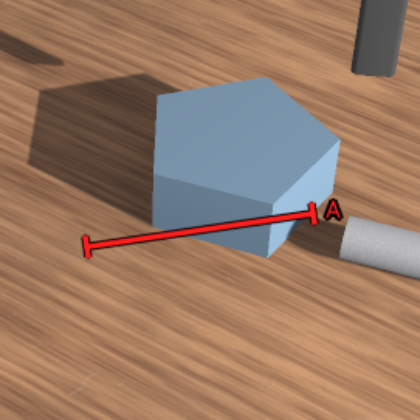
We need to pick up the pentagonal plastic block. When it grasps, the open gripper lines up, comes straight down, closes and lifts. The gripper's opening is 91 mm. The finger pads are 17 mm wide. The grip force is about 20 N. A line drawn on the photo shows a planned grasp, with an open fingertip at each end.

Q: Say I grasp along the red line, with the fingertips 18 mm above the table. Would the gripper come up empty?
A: Yes.
